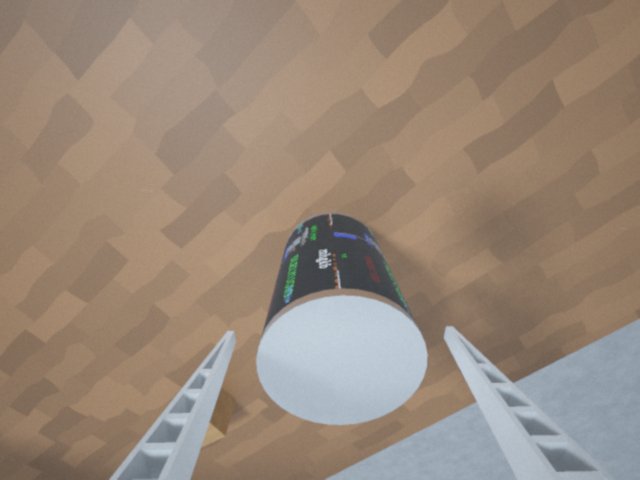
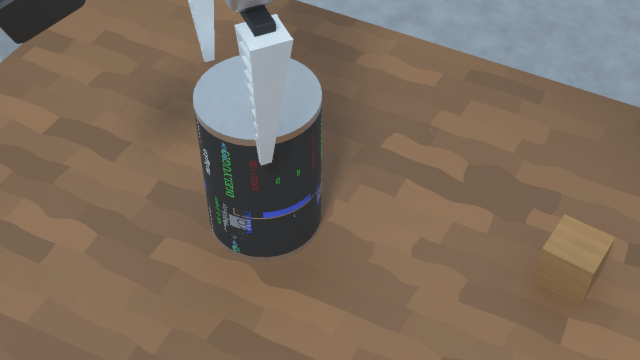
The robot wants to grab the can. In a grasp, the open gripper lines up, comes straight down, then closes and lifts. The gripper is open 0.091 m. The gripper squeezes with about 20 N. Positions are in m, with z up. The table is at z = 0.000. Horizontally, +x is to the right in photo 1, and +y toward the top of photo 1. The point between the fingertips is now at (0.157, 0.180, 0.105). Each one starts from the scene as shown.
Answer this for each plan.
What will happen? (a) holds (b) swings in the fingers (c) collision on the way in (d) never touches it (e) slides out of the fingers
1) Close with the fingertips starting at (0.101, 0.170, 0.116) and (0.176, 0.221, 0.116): d
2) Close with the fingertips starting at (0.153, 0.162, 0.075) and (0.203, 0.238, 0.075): c
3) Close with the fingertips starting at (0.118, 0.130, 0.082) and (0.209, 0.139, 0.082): e
